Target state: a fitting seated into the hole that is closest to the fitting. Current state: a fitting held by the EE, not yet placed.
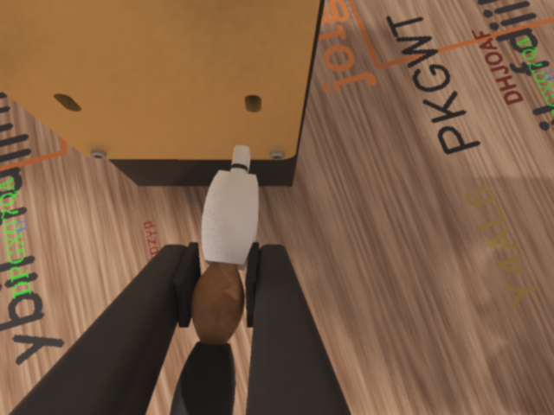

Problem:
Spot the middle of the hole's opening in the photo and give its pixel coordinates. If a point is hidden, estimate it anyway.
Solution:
(253, 103)
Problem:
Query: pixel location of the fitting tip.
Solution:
(242, 152)
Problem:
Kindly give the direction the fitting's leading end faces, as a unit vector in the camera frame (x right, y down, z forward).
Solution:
[0.11, -0.95, 0.28]
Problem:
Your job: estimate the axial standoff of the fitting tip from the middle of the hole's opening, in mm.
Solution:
11.4 mm
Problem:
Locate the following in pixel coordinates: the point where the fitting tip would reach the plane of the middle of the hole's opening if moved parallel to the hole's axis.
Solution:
(243, 104)
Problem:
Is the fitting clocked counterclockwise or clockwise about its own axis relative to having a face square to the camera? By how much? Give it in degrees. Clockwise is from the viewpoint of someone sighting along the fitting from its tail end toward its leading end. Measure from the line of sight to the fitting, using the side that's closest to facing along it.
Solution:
counterclockwise, 5 degrees
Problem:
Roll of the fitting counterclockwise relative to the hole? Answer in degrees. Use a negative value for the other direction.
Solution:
-2
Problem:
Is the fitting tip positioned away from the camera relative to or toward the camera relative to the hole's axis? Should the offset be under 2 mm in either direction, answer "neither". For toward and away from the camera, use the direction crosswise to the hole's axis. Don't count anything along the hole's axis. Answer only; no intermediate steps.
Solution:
neither
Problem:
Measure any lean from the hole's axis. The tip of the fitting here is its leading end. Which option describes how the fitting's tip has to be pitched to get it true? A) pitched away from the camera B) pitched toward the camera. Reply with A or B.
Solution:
B
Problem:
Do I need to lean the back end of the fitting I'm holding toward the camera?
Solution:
No.
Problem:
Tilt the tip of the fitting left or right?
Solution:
Left
